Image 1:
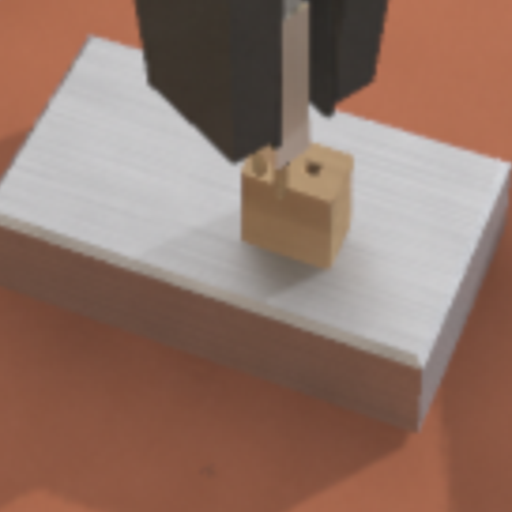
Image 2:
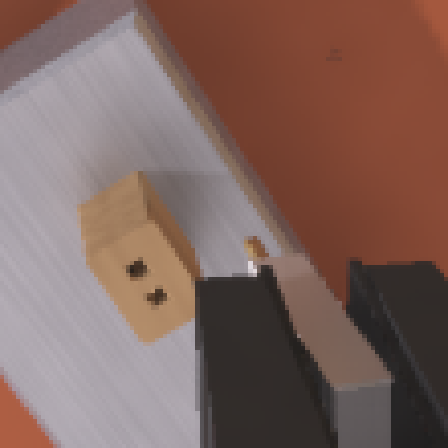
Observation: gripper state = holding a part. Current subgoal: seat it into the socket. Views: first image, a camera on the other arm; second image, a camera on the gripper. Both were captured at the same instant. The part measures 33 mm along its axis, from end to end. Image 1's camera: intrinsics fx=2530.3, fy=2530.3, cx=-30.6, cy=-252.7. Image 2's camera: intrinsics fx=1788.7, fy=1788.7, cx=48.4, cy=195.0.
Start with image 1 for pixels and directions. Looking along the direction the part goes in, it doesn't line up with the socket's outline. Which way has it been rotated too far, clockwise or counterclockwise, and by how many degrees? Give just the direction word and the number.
clockwise 29
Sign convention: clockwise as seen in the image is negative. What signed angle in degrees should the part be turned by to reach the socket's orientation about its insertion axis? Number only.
29
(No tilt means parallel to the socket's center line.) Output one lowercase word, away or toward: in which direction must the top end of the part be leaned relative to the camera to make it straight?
away
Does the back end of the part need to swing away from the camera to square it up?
Yes
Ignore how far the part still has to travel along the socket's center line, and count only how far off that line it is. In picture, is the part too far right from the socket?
No
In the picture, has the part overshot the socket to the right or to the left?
It has overshot to the left.
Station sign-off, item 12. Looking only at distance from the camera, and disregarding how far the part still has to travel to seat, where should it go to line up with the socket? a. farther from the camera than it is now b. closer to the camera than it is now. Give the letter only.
a
